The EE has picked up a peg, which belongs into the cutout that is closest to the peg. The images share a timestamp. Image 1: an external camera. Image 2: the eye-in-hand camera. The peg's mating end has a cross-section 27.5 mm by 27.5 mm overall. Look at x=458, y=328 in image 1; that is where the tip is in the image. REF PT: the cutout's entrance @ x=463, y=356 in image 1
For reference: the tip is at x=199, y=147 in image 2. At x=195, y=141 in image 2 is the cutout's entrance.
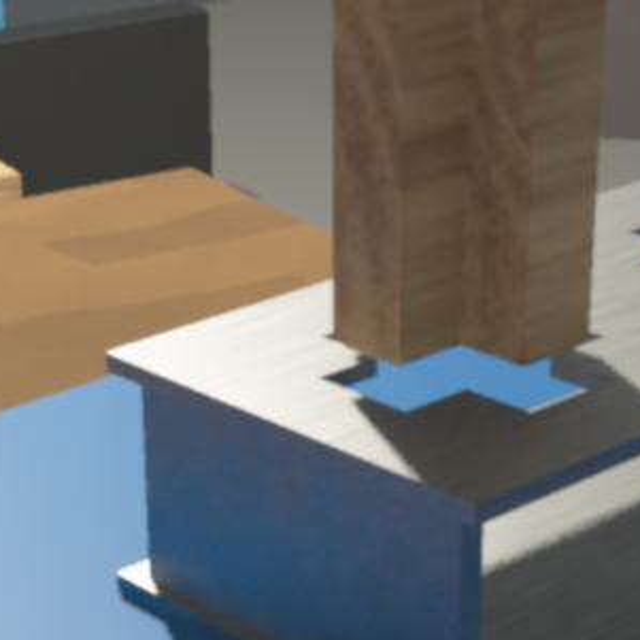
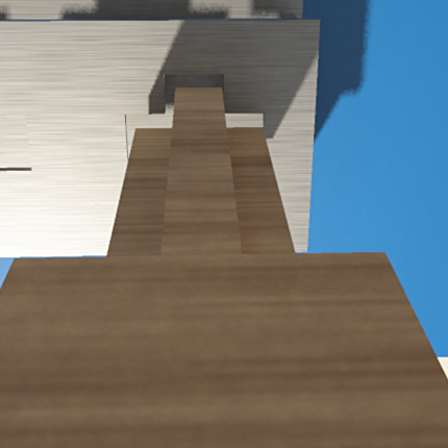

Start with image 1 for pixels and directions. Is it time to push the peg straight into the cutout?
Yes. It's lined up and straight, so slide it straight in.
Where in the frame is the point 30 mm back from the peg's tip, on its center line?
x=464, y=49
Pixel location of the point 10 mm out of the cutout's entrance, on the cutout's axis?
x=465, y=268
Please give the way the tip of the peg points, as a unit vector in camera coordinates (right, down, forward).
[0.05, 0.91, 0.42]
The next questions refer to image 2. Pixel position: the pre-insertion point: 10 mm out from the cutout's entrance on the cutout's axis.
x=195, y=157
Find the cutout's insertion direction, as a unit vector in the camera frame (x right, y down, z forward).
[-0.04, -0.43, 0.90]
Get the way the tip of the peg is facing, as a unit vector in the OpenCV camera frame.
[-0.04, -0.43, 0.90]
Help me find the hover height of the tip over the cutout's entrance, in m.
0.0036 m
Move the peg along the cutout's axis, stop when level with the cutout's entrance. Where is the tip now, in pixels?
x=199, y=141
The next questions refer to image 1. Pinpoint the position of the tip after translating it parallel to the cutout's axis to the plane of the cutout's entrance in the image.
x=457, y=359
